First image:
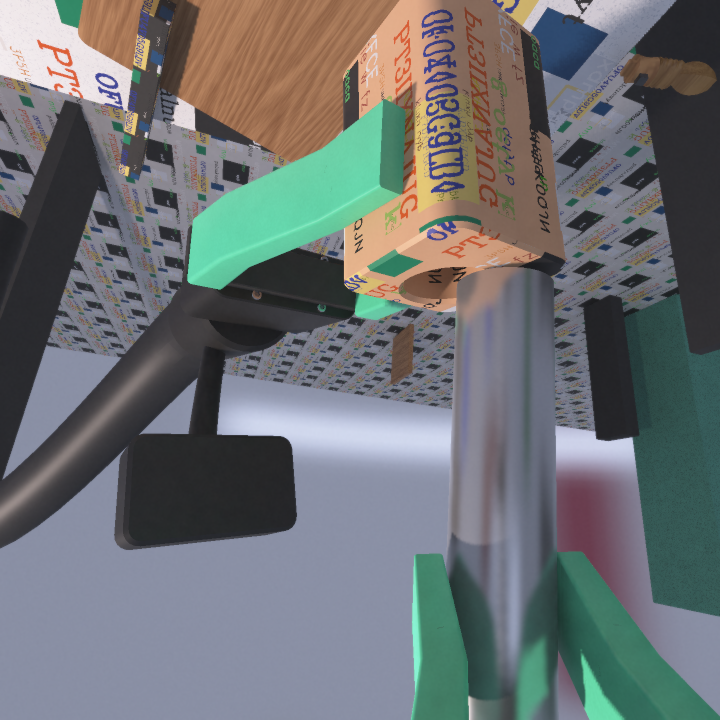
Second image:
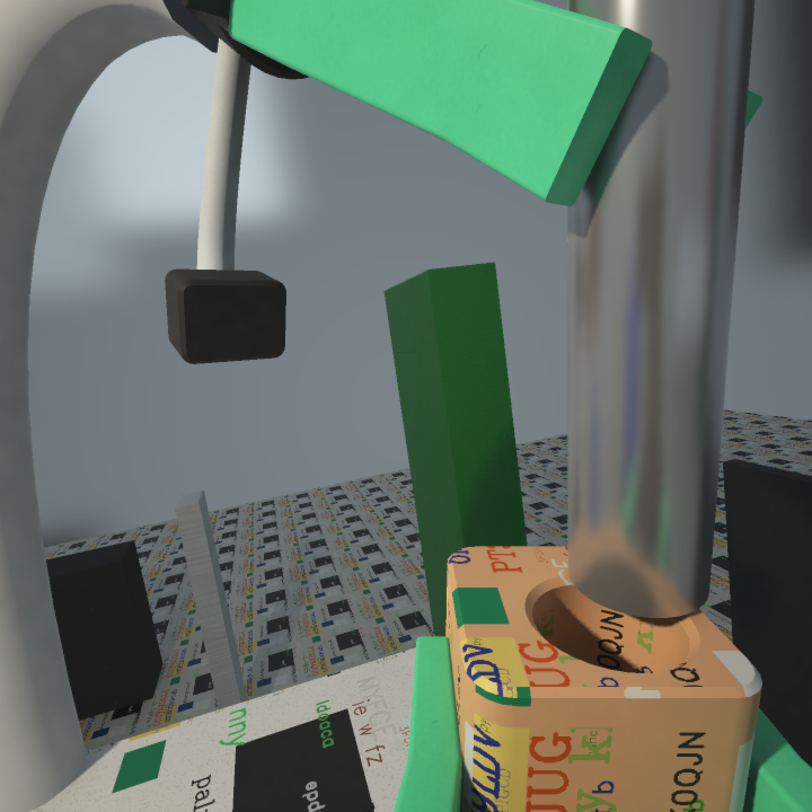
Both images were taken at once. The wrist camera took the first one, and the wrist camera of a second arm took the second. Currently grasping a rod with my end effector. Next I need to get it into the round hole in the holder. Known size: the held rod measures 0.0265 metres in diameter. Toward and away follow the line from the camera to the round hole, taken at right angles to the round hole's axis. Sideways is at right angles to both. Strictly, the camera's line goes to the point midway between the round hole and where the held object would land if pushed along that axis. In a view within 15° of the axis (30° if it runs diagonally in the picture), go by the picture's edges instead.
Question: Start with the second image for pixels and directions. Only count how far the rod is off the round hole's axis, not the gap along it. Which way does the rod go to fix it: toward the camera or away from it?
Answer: Toward the camera, 14.9 mm.
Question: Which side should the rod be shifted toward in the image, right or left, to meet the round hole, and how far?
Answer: Left, 4.2 mm
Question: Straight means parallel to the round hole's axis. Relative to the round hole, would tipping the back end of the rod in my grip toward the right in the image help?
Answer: Yes
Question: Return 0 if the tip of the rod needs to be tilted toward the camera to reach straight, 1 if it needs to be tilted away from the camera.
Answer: 0
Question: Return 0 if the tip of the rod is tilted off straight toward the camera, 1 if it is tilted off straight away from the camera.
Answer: 1
